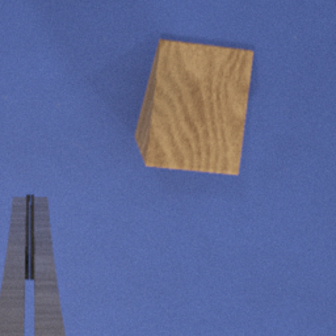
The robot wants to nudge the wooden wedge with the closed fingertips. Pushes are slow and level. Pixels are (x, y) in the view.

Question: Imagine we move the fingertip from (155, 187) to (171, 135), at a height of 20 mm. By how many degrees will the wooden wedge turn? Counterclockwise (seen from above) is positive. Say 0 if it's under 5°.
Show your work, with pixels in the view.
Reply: In the view, it goes mostly up.
The center of mass is at (191, 117). Projected to the push's height, it's at (195, 123).
The push's line passes left of the center of mass.
Pushing up, left of the center of mass, turns it clockwise.
Answer: -12
